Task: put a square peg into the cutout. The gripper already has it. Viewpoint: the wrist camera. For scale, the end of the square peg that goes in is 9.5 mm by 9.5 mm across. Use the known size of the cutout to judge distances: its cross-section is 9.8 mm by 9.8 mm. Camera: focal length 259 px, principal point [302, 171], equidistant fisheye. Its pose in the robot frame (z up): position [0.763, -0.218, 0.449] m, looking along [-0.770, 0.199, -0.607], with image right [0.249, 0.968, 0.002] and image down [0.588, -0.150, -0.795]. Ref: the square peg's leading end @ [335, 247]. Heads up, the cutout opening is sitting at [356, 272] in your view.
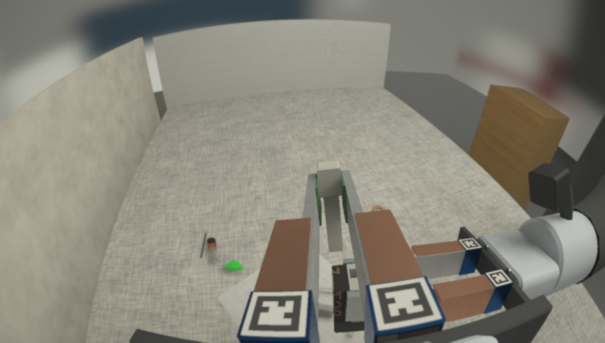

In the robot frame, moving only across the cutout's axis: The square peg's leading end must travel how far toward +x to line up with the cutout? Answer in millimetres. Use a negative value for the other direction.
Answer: 13.5
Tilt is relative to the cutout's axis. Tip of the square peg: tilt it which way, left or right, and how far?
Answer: 2° to the left
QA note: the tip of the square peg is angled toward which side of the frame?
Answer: Right
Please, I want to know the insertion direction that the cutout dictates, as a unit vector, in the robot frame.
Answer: [0.37, 0.00, -0.93]
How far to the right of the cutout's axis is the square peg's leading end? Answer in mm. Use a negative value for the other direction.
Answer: -14.1
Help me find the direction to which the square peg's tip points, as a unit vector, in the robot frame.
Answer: [0.35, 0.05, -0.94]
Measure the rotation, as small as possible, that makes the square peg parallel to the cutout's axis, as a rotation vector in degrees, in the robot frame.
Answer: [-2, -1, -1]
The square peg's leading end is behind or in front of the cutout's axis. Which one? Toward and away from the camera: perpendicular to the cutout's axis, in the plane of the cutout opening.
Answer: Behind
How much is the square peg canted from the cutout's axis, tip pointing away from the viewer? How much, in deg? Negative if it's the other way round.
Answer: 2
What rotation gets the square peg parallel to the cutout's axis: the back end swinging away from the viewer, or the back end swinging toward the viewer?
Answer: Away
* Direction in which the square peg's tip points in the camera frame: [0.13, 0.94, 0.31]
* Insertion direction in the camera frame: [0.09, 0.96, 0.28]
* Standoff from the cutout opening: 14.4 mm
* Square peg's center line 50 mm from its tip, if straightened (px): [332, 177]
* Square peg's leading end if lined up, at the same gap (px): [357, 255]
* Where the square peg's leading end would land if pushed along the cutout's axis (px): [336, 264]
